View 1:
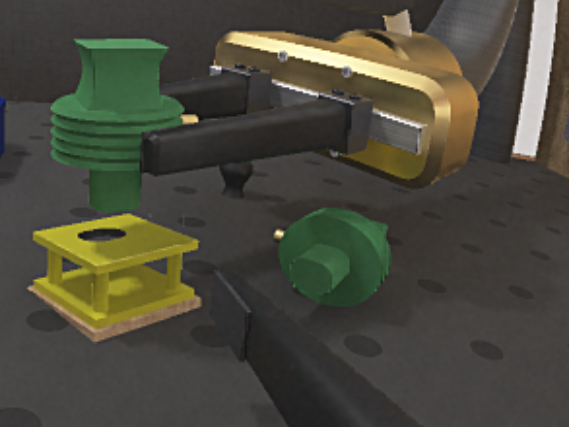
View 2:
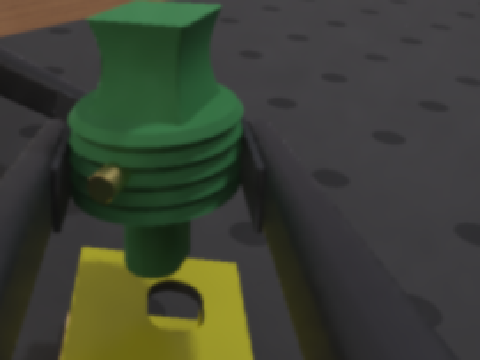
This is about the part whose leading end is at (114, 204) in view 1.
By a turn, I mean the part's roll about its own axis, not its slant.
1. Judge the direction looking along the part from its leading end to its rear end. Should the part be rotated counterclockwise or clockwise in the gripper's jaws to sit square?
clockwise

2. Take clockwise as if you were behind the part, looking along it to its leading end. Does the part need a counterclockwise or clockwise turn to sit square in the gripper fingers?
counterclockwise

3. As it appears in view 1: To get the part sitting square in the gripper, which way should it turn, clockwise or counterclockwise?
counterclockwise

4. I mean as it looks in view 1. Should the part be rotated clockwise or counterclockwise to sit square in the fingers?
counterclockwise
